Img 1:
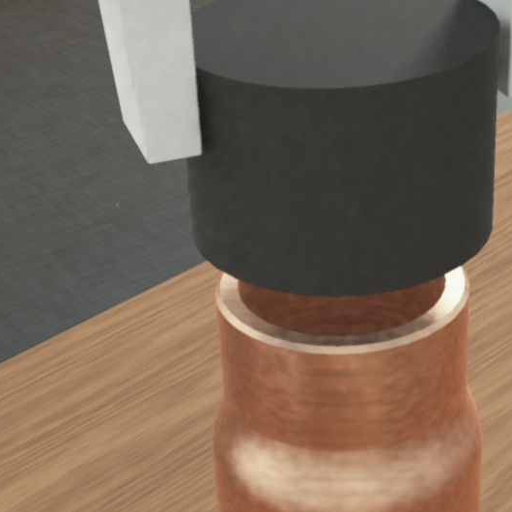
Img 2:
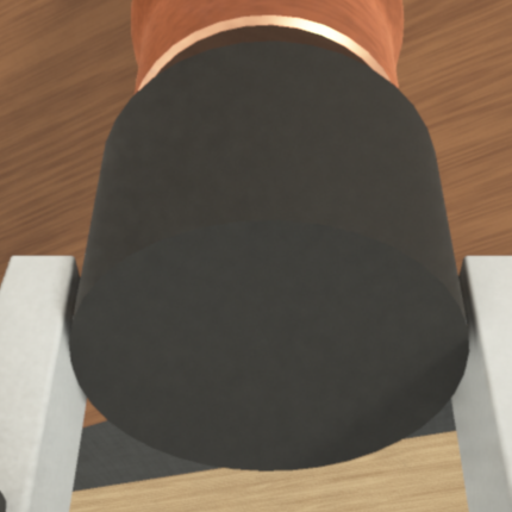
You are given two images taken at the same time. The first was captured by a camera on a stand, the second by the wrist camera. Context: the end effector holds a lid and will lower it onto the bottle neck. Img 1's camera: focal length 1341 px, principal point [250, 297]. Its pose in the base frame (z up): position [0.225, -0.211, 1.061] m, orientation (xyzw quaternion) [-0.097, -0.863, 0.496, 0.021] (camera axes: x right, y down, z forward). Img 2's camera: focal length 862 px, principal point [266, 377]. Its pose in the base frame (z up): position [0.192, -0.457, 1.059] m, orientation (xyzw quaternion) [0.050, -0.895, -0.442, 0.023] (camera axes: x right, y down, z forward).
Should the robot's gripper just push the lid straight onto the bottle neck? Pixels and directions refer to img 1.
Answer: Yes. It's lined up and straight, so slide it straight on.
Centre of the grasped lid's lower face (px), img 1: [341, 221]
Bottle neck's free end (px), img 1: [341, 280]
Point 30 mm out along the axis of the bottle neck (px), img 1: [335, 93]
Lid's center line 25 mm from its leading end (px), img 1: [336, 60]
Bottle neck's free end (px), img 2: [266, 146]
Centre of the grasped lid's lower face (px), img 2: [269, 192]
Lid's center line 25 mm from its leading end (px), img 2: [268, 336]
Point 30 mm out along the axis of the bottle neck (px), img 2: [266, 306]
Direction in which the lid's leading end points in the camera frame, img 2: [0.00, -0.79, 0.61]
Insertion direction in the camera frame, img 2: [0.00, -0.79, 0.61]
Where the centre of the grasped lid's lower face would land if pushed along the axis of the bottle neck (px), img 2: [269, 145]
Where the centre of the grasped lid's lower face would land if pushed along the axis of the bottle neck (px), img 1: [342, 279]

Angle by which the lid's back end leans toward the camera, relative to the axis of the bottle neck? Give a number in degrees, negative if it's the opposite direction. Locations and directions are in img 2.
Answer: 0.0
